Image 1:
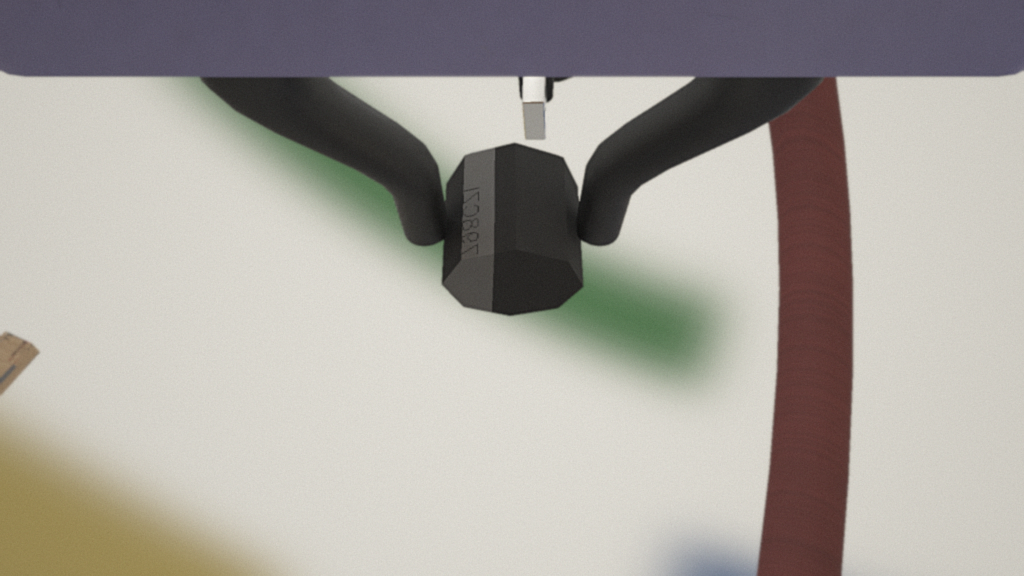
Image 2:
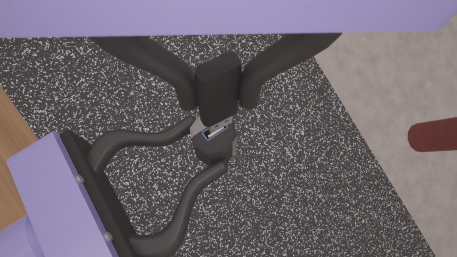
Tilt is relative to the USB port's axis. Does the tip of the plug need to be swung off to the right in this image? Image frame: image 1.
Yes.
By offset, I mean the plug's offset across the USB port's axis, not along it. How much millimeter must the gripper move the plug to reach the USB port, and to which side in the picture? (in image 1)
4.6 mm to the left
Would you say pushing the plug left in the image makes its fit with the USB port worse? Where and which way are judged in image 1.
No
